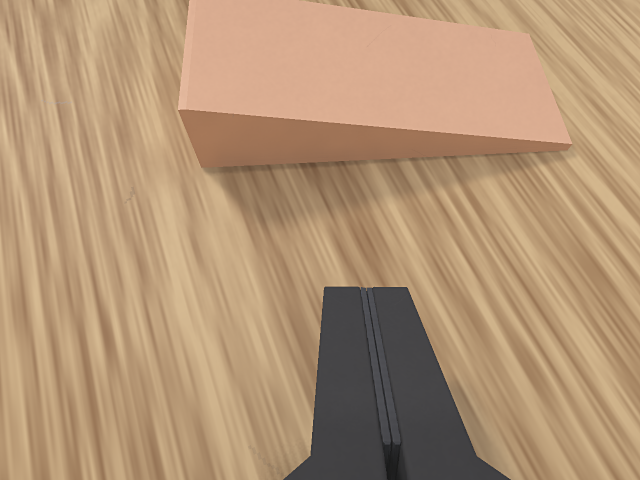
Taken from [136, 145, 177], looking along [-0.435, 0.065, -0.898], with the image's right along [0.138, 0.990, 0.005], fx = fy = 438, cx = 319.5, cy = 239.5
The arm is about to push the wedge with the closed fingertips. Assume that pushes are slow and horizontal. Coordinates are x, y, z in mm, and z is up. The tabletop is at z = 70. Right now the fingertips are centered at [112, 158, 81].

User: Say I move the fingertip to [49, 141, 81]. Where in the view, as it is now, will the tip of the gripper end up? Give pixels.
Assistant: [262, 116]

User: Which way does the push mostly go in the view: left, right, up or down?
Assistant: up

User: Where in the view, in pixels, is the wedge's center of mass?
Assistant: [333, 81]

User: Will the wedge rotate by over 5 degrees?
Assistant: Yes.

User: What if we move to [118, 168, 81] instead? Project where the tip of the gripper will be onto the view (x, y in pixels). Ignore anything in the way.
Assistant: [410, 347]
